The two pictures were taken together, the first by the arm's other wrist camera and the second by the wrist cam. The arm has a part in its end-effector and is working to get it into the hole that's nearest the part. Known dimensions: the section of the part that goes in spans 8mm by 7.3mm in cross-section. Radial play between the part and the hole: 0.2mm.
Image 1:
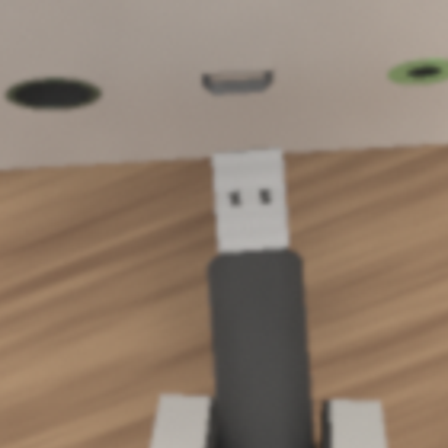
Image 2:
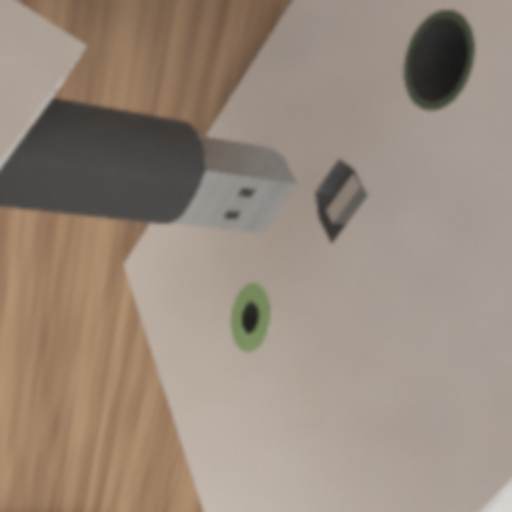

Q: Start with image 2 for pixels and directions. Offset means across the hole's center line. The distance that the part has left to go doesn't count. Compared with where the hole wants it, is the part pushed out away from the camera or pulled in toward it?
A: Pushed out
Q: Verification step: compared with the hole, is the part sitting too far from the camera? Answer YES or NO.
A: YES
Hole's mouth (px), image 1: [237, 83]
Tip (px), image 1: [247, 158]
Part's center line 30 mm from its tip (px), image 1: [264, 410]
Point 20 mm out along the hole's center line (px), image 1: [245, 251]
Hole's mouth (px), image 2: [337, 197]
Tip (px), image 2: [272, 186]
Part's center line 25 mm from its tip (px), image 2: [63, 157]
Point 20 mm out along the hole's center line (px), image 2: [191, 173]
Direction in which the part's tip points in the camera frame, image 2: [0.73, 0.14, 0.67]
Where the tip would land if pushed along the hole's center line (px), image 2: [332, 196]
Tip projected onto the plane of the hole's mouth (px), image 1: [244, 85]
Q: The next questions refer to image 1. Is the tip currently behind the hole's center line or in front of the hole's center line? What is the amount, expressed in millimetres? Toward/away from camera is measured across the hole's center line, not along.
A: Behind, 1 mm
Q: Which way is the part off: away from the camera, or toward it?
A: away
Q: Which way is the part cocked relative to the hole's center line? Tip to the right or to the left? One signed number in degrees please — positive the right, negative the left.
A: -1
